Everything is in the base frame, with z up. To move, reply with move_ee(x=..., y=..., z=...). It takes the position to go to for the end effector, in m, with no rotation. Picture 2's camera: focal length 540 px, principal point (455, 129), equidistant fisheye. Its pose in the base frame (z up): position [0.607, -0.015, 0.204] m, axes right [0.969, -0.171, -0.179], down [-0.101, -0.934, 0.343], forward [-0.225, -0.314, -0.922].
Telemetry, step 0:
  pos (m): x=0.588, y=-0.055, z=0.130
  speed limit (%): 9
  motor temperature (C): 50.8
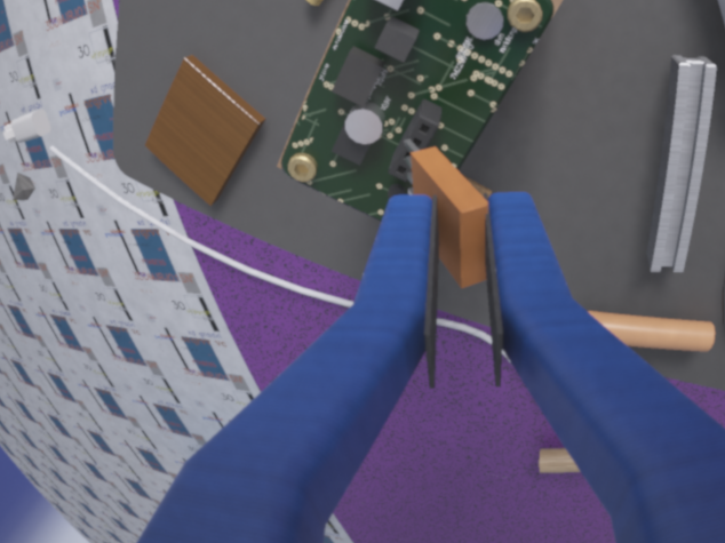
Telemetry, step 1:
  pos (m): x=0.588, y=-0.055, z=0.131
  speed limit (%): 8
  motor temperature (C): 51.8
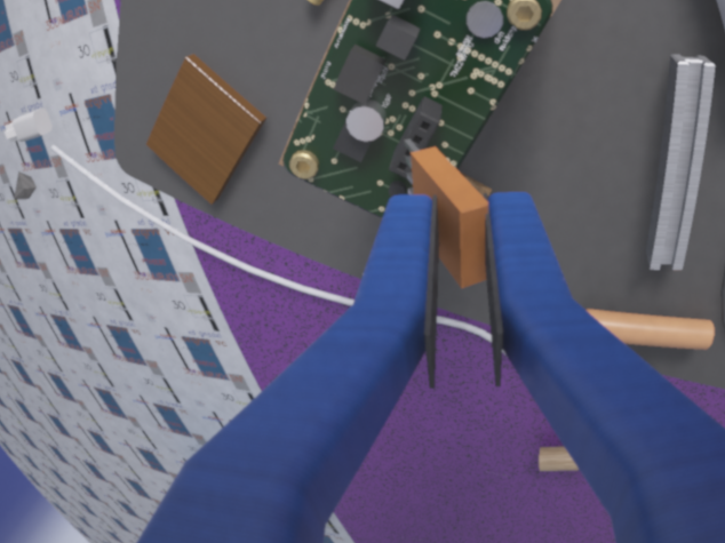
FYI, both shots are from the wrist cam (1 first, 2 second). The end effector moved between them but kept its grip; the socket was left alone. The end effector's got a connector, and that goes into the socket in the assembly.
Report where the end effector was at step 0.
x=0.588, y=-0.055, z=0.130

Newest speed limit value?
8%

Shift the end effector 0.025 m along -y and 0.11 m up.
move_ee(x=0.588, y=-0.080, z=0.241)
